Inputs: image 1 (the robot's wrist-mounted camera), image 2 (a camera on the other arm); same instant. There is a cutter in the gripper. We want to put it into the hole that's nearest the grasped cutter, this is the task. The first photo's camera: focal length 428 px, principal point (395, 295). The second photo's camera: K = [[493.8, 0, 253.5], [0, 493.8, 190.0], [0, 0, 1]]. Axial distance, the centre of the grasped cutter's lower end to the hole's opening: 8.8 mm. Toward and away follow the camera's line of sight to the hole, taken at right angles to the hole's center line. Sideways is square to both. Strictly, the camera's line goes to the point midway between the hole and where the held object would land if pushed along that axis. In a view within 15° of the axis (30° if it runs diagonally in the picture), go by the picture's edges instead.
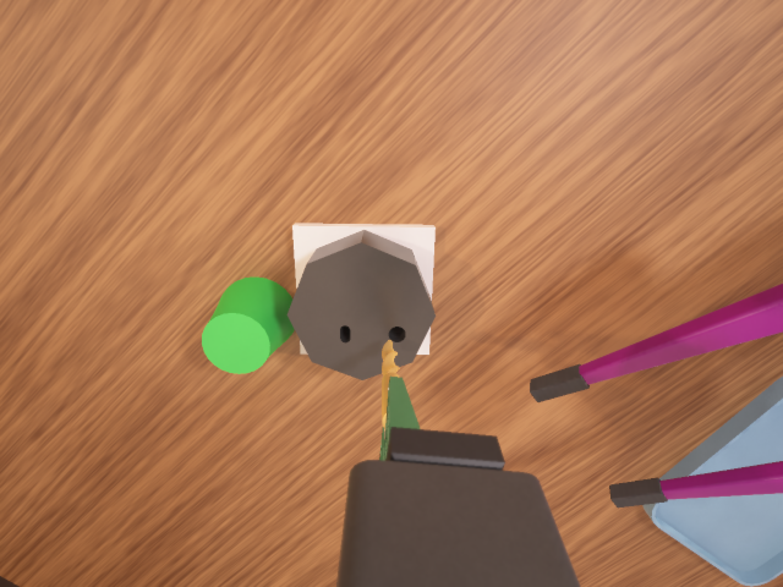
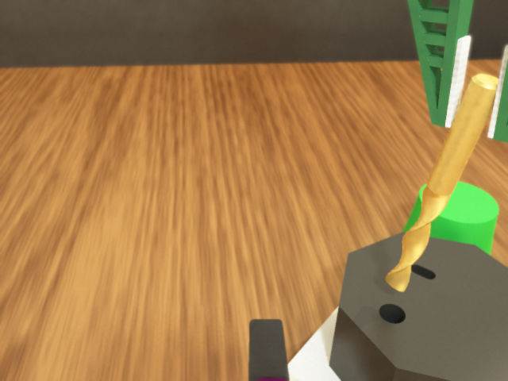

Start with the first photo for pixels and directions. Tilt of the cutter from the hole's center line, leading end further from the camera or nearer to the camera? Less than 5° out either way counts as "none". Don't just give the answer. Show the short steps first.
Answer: If it were straight, the cutter would be seen about 26° from end-on
It's seen about 19° from end-on
Its rear end leans 26 - 19 = 7° nearer to the camera, so its leading end points further from the camera
So: further

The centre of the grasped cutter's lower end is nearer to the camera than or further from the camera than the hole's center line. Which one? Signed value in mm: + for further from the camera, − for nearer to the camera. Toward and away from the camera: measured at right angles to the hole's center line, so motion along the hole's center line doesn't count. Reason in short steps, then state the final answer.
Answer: The first photo: leading end at (389, 346), hole at (397, 334)
The second photo: leading end at (394, 284), hole at (392, 313)
Let g be the gap along the axis, d the offset away from the first photo's camera, and s the offset to the right in the first photo
s ≈ -4.2 mm
In the first photo it looks 5.8 mm out along the axis: 0.42 g + 0.91 d + 0.02 s = 5.8
In the second photo it looks 9.5 mm out along the axis: 0.71 g + 0.15 d - 0.69 s = 9.5
Solving: g = 8.8 mm, d = 2.4 mm
So: +2.4

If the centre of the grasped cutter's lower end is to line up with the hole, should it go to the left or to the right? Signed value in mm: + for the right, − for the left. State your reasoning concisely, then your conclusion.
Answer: Leading end at (389, 346), hole at (397, 334)
Gap along the axis ≈ 8.8 mm
Pushed straight in, it lands at (389, 339)
Its miss has a component of 8.2 px to the left
Scale that way ≈ 1.95 px/mm
Offset = 8.2 / 1.95 = 4.2 mm
So: +4.2

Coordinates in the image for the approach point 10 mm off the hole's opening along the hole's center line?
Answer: (397, 343)

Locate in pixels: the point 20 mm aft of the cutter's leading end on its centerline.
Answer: (390, 361)

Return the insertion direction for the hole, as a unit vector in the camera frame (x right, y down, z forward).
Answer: [-0.02, -0.33, 0.94]

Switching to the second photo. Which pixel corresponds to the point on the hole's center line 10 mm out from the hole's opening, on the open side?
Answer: (397, 292)

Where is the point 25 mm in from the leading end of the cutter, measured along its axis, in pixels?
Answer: (419, 231)

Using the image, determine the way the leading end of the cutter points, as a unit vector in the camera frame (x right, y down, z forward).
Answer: [-0.12, 0.77, 0.62]

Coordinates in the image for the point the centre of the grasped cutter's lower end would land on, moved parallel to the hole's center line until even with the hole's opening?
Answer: (390, 302)
